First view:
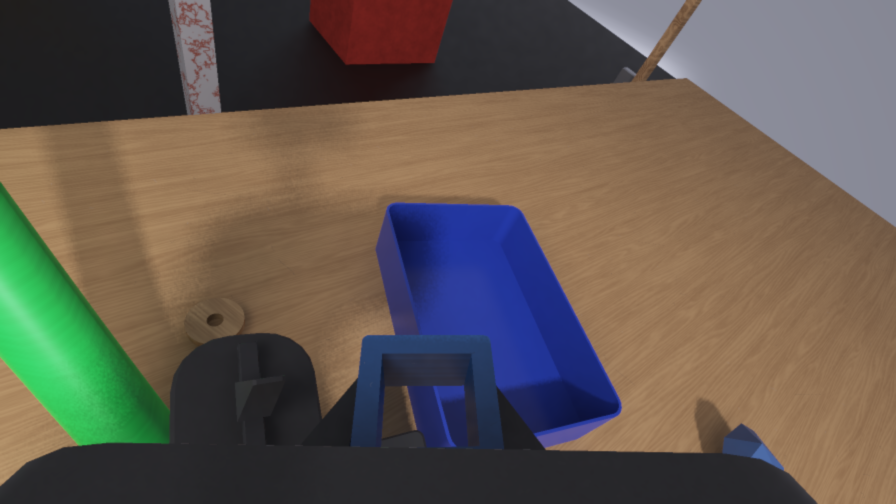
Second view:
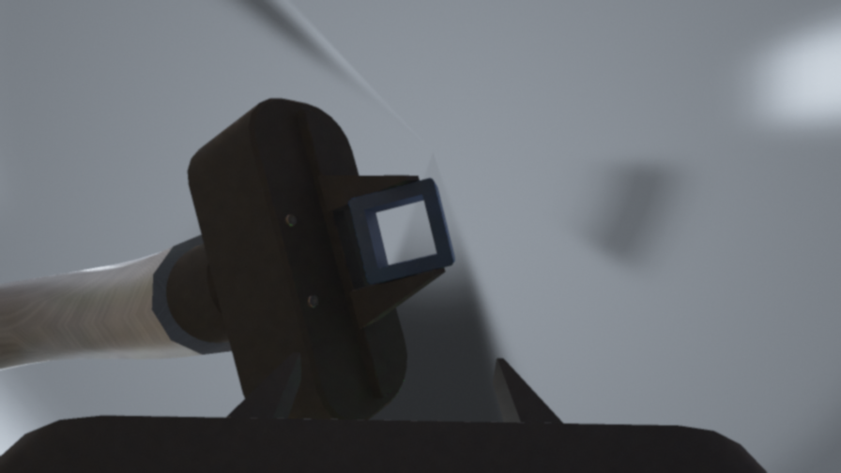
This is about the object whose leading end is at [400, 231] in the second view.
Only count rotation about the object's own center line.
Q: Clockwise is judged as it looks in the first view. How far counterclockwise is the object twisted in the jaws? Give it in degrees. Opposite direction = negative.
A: 2

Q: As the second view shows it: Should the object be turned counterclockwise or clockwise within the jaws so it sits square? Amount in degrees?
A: 2° counterclockwise

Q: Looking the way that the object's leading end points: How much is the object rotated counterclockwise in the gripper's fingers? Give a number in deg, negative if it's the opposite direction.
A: 2
